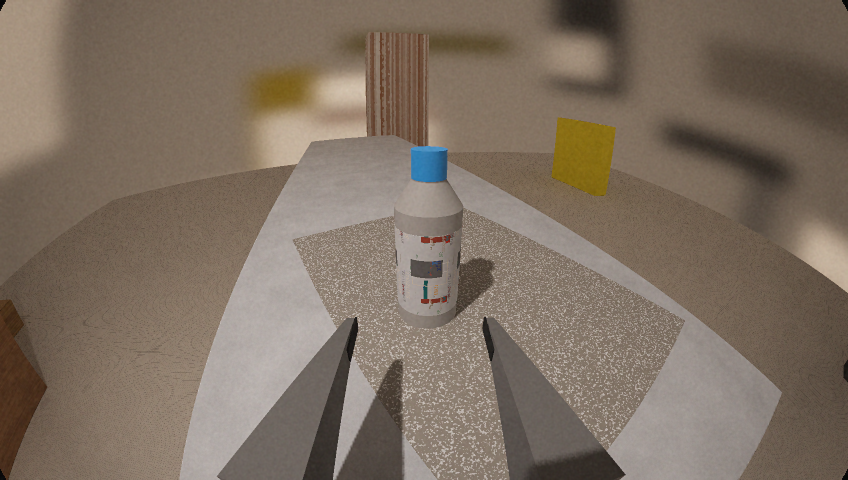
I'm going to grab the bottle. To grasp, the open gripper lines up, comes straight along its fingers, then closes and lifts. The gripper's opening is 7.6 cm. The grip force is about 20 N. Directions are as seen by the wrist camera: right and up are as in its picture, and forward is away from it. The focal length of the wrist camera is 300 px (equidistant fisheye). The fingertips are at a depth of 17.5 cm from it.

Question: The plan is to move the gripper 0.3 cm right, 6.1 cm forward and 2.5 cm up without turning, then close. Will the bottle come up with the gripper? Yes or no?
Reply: No

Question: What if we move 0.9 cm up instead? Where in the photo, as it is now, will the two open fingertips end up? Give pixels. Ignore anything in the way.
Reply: (357, 308) and (483, 308)

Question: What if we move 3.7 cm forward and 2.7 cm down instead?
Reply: (369, 344) and (472, 343)
